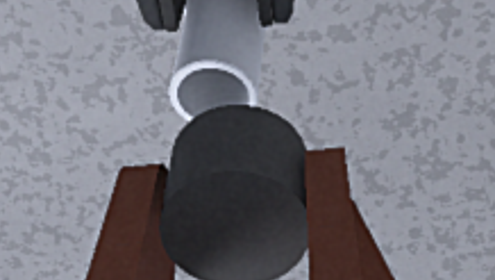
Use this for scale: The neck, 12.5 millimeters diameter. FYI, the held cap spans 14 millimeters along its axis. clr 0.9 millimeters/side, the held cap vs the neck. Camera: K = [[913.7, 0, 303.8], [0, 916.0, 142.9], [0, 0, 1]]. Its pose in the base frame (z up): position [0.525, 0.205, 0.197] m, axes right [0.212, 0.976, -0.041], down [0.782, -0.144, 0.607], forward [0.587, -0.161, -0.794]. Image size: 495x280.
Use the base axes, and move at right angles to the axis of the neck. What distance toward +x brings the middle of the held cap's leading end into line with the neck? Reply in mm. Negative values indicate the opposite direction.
1

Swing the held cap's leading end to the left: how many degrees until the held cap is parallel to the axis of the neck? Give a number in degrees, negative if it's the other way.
-1.7

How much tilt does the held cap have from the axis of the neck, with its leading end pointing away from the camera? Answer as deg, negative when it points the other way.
8.2

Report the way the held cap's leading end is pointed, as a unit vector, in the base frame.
[0.04, -0.07, -1.00]

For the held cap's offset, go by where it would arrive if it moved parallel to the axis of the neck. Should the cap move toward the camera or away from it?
away

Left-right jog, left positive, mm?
5 mm

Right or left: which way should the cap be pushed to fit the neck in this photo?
It should be pushed to the left.

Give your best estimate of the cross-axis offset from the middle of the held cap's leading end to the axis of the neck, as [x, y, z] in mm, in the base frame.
[0.9, -5.4, -0.1]
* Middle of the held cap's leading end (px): x=239, y=161
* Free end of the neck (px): x=213, y=96
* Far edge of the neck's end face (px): x=209, y=129
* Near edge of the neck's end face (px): x=217, y=61
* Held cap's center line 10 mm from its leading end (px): x=236, y=210
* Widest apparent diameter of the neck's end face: 89 px
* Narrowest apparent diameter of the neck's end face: 67 px
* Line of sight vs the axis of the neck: 40.1°
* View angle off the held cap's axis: 35.7°
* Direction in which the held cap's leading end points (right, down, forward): [-0.02, -0.57, 0.82]
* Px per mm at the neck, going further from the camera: 5.5
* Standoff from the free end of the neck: 15 mm
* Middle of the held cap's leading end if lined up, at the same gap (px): x=201, y=171
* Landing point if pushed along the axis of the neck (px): x=249, y=86
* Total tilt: 8.4°
